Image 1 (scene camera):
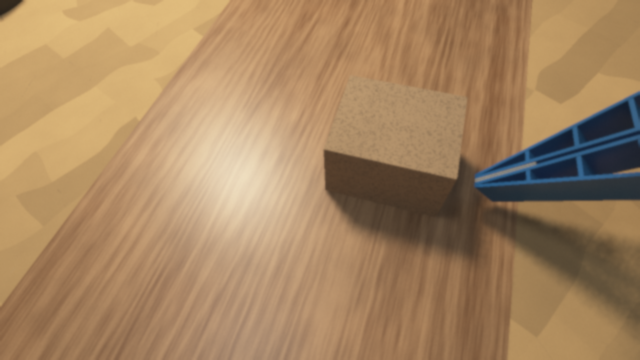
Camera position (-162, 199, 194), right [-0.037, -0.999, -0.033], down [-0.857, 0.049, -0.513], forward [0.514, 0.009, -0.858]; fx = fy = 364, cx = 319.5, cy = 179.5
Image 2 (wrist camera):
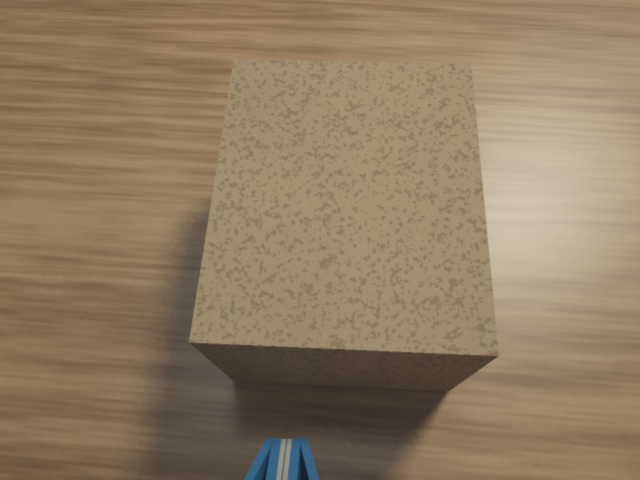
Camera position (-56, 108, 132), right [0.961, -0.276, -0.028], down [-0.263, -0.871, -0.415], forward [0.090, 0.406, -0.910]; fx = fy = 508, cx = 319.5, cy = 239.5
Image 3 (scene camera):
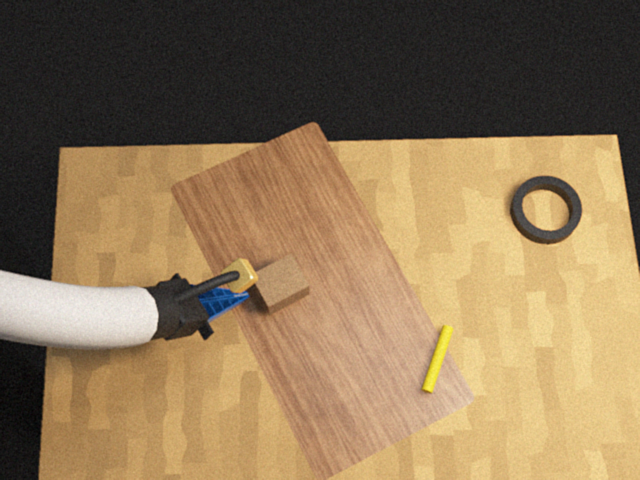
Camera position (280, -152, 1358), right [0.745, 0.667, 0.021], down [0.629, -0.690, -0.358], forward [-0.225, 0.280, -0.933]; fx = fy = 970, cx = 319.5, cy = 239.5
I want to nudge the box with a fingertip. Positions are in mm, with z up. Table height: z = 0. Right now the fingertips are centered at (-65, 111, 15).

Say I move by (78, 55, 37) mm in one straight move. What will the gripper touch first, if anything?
The box

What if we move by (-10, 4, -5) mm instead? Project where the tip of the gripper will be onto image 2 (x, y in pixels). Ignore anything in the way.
(241, 471)

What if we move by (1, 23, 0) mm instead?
(265, 367)
